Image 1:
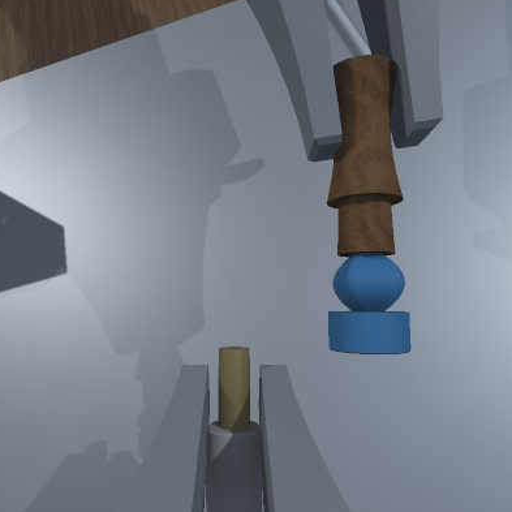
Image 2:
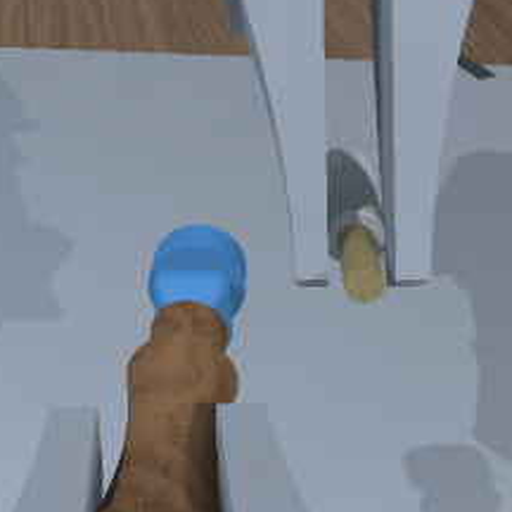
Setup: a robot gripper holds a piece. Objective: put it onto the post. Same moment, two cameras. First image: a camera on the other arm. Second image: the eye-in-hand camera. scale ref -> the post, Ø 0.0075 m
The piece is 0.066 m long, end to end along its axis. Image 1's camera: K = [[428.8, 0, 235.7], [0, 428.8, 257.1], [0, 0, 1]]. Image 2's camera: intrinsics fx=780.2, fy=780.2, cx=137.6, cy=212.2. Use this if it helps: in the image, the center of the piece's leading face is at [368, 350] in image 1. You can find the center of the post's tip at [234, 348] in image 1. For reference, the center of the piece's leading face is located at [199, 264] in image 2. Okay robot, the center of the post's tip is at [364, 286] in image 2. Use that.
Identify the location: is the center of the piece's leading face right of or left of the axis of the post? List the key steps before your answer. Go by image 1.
Leading end at [368, 350], post at [234, 348]
Gap along the axis ≈ 0.1 mm
Pushed straight on, it lands at [368, 350]
Its miss has a component of 134.6 px right
Scale that way ≈ 4.31 px/mm
Offset = 134.6 / 4.31 = 31.2 mm
Answer: right

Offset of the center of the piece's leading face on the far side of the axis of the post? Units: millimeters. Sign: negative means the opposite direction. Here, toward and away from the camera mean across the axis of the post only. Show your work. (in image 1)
Image 1: leading end at [368, 350], post at [234, 348]
Image 2: leading end at [199, 264], post at [364, 286]
Let g be the gap along the axis, d the offset away from image 1's camera, and s the offset to the right in image 1
s ≈ 31.3 mm
In image 1 it looks -0.4 mm out along the axis: 0.99 g + 0.1 d - 0.02 s = -0.4
In image 2 it looks -8.9 mm out along the axis: 0.55 g + 0.79 d - 0.27 s = -8.9
Solving: g = 0.3 mm, d = -0.8 mm
Answer: -0.8
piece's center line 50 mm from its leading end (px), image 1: [362, 138]
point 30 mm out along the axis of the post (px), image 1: [234, 225]
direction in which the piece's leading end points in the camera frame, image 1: [0.00, 0.99, -0.10]
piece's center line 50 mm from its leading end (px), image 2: [170, 453]
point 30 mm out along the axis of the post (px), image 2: [384, 390]
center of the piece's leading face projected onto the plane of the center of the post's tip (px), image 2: [199, 264]
